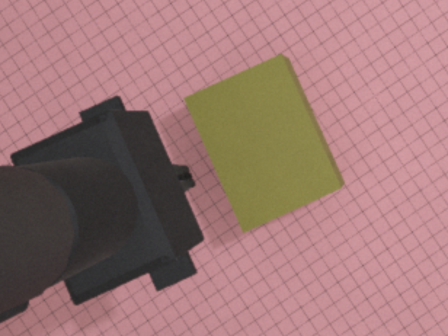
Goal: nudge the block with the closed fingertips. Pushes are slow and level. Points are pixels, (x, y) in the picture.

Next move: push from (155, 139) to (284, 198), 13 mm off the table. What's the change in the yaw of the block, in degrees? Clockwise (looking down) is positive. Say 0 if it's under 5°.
-30
